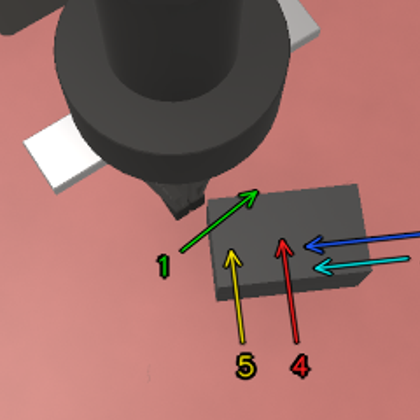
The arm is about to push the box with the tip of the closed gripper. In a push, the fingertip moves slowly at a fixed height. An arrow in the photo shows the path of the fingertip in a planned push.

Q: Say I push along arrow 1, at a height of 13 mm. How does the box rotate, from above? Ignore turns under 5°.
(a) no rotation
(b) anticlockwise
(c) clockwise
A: c
